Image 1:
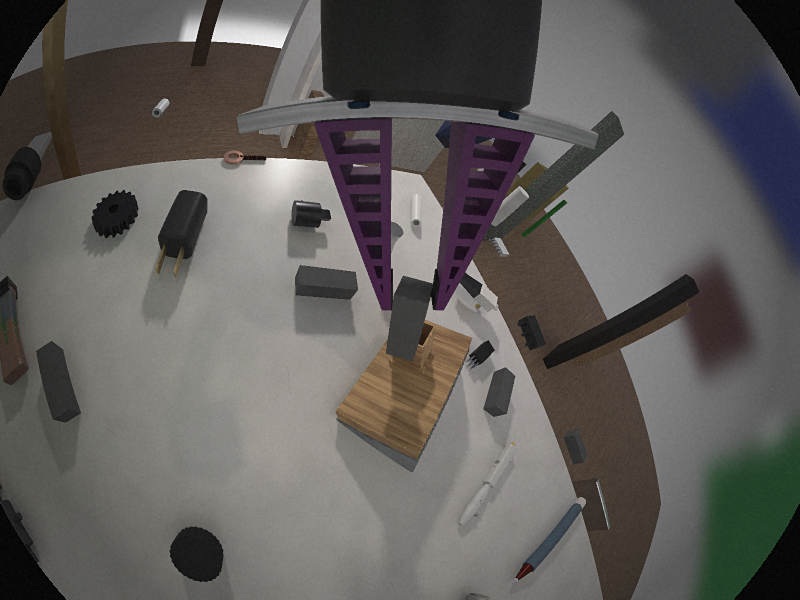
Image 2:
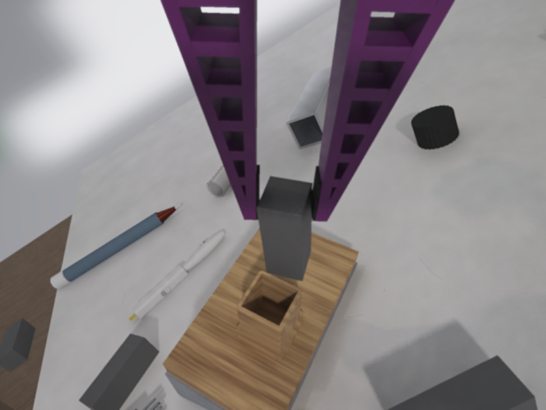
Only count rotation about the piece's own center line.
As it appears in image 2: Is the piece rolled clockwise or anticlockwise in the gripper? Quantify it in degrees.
17° clockwise
